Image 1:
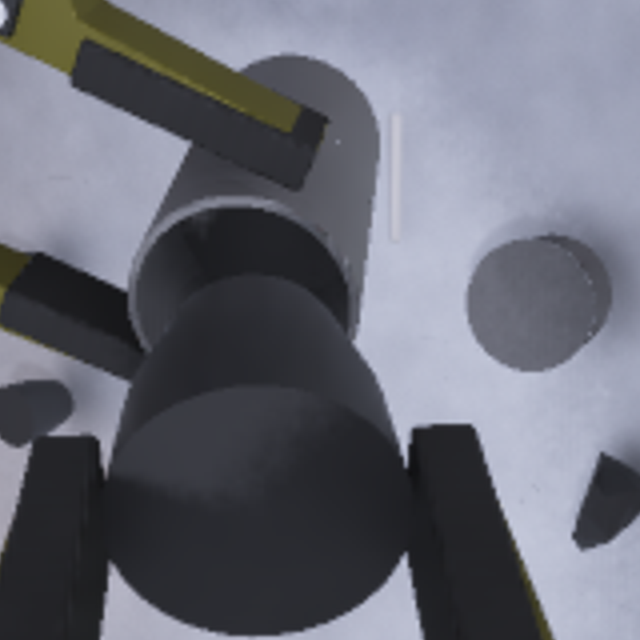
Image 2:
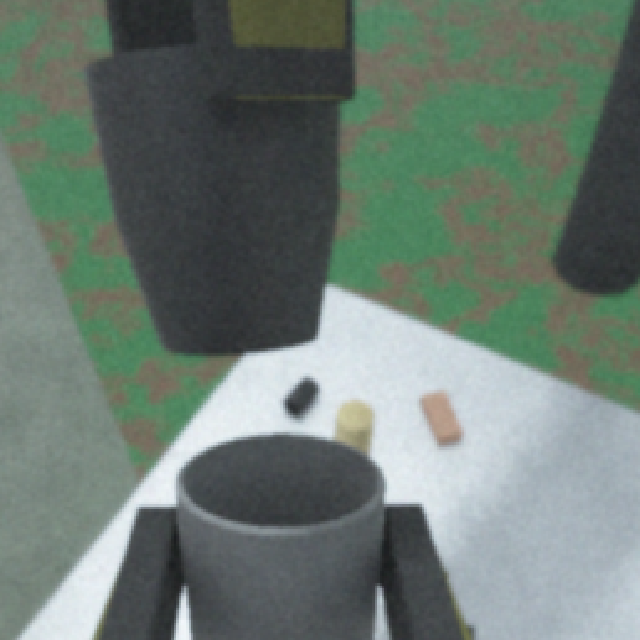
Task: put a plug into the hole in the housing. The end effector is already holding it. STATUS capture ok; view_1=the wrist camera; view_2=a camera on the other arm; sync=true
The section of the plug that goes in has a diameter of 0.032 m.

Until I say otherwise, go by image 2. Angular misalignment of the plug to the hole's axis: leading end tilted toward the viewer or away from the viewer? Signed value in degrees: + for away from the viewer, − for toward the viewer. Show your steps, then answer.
If it were straight, the plug would be seen about 72° from end-on
It's seen about 80° from end-on
Its tail end leans 80 - 72 = 8° away from the viewer, so its leading end points toward the viewer
So: -8
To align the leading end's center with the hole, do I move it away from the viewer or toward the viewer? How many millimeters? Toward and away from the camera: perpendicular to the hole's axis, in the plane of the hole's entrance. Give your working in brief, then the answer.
Image 2: leading end at [240, 340], hole at [281, 476]
Image 1: leading end at [253, 357], hole at [242, 308]
Let g be the gap along the axis, d the offset away from image 2's camera, and s the offset to the right in image 2
s ≈ -6.0 mm
In image 2 it looks 21.0 mm out along the axis: 0.88 g + 0.47 d + 0.01 s = 21.0
In image 1 it looks 3.2 mm across the axis (right is positive): 1.0 d - 0.09 s = 3.2
Solving: g = 22.5 mm, d = 2.7 mm
So: 2.7 mm toward
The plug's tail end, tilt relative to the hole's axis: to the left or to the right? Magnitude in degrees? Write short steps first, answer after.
Leading end at [240, 340]
30 mm back along its center line: [219, 117]
If it were straight, that would be at [231, 116]
The difference has a component of 13.3 px to the left
At about 7.51 px/mm, that's 13.3 / 7.51 = 1.8 mm
Its tail end leans asin(1.8 / 30) = 3° that way, so its leading end points to the right
So: 3° left
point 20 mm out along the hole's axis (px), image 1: [221, 376]
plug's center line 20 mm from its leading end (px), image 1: [255, 441]
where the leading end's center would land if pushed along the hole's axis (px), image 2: [245, 469]
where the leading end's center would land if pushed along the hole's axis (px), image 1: [273, 282]
